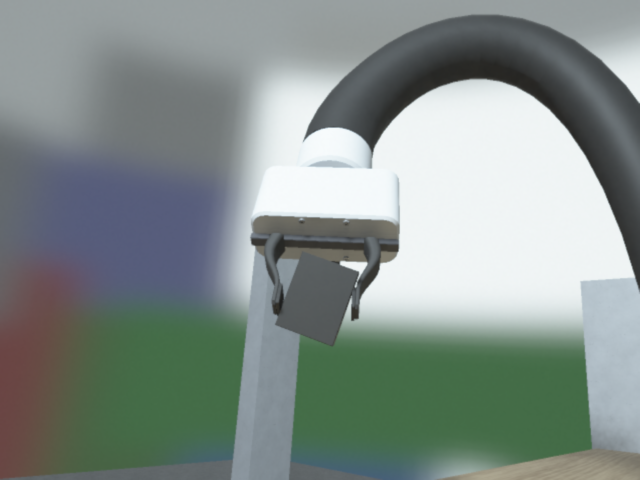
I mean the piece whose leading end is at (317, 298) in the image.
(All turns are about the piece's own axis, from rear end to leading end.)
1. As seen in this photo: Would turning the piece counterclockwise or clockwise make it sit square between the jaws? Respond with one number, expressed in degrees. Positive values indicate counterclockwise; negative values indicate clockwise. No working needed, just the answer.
17
